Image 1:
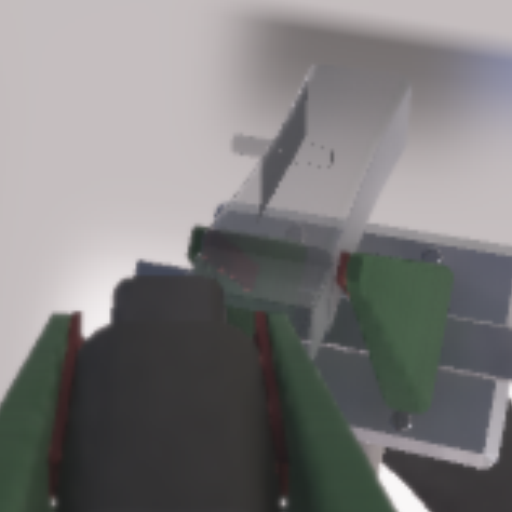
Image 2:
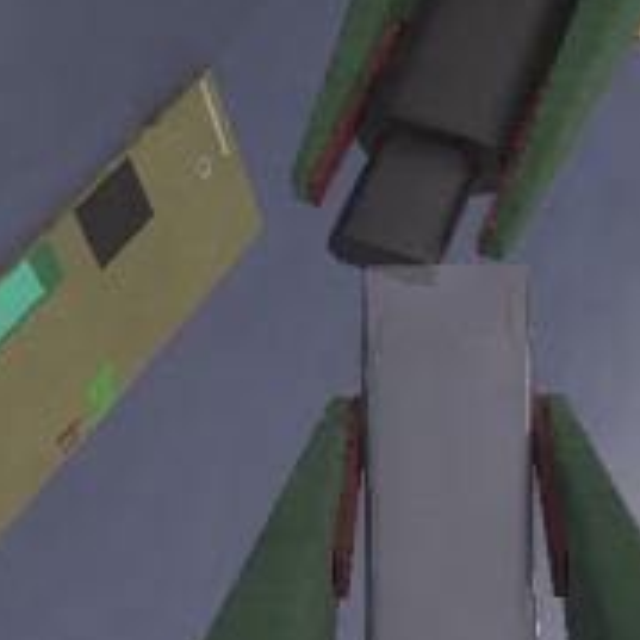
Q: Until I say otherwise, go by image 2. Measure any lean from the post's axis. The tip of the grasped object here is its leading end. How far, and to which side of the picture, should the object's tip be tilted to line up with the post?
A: 21.7° to the right
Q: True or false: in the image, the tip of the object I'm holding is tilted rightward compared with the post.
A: False
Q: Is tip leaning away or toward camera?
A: toward
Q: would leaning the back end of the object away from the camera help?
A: no
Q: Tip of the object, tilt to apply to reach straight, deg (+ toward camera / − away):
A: -3.3°
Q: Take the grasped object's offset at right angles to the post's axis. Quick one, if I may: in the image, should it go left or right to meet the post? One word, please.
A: left
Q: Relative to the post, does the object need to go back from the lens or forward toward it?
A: Back from the lens, 11 mm.
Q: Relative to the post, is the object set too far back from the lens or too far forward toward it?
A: Too far forward toward the lens, 11 mm.
